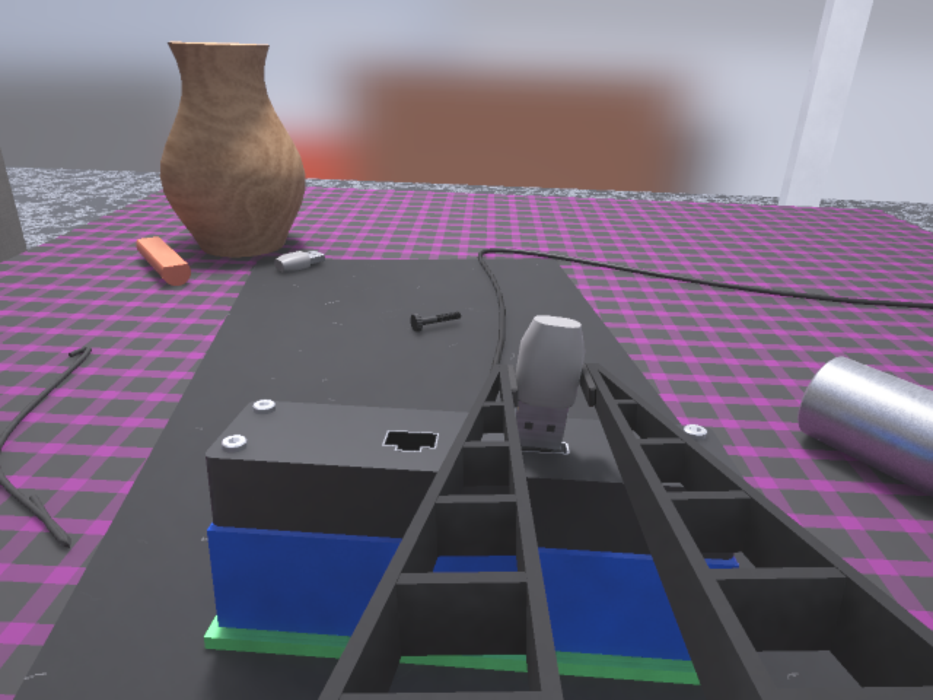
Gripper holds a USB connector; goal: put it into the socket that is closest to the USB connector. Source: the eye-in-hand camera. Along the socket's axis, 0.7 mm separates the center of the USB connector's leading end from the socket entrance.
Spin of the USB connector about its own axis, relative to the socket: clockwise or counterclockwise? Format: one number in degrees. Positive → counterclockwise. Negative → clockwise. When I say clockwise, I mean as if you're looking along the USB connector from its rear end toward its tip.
3
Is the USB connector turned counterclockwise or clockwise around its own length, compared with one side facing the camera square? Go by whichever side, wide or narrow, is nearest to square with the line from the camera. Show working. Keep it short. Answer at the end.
Across its tip, its midline runs from (510, 441) to (559, 446)
Square to the camera, that would run from (510, 438) to (559, 448)
So it's rolled about 10° counterclockwise
So: Counterclockwise
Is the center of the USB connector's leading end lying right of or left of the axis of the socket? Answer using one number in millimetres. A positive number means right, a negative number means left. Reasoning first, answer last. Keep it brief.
Tip at (534, 443), socket at (541, 446)
Gap along the axis ≈ 0.7 mm
Pushed straight in, it lands at (534, 446)
Its miss has a component of 6.5 px left
Scale that way ≈ 4.17 px/mm
Offset = 6.5 / 4.17 = 1.6 mm
So: -1.6
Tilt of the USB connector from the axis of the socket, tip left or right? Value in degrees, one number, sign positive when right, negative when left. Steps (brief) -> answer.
Tip at (534, 443)
30 mm back along its center line: (556, 326)
If it were straight, that would be at (544, 325)
The difference has a component of 12.0 px right
At about 4.46 px/mm, that's 12.0 / 4.46 = 2.7 mm
Its rear end leans asin(2.7 / 30) = 5° that way, so its tip points left
So: -5
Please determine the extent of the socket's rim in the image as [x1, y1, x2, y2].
[515, 440, 567, 453]
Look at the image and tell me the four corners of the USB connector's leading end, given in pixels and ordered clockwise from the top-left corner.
(509, 436), (558, 442), (560, 451), (510, 445)
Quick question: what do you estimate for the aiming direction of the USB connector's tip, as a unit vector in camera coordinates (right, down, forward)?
[-0.13, 0.93, 0.34]
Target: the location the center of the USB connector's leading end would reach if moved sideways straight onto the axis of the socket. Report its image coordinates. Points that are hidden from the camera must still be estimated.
(541, 444)
